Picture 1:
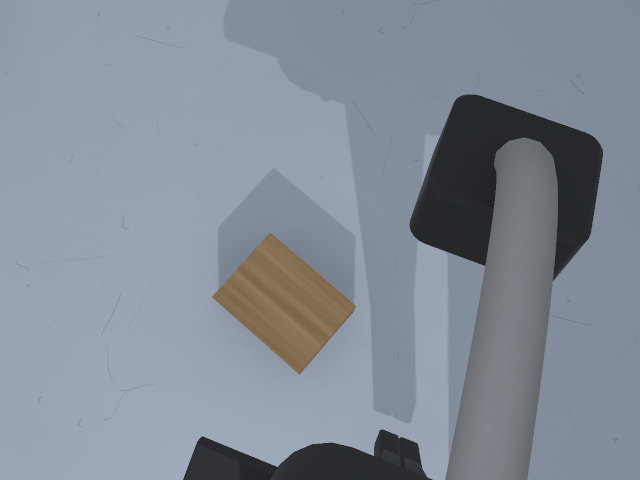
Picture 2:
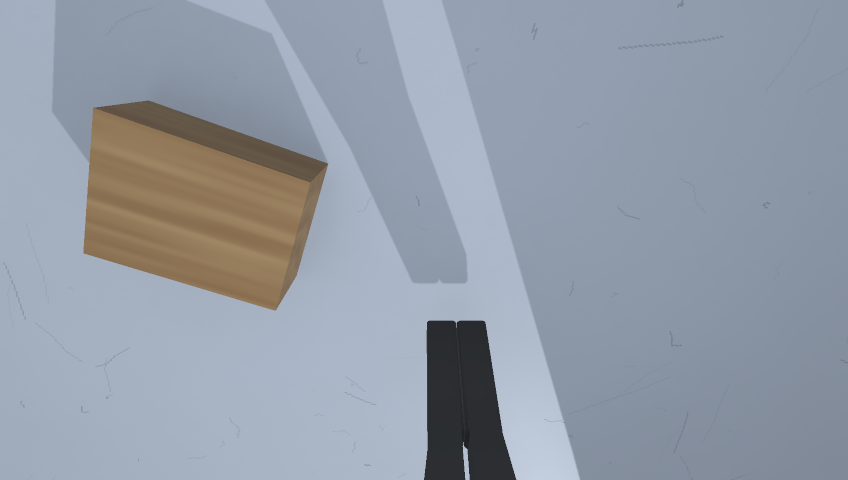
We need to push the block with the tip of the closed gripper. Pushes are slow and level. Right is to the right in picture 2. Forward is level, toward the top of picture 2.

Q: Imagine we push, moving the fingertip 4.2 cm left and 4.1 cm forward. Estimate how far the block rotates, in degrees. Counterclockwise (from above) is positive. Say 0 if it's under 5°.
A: 17

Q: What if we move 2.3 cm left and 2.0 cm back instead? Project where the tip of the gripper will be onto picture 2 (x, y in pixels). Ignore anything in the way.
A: (379, 382)
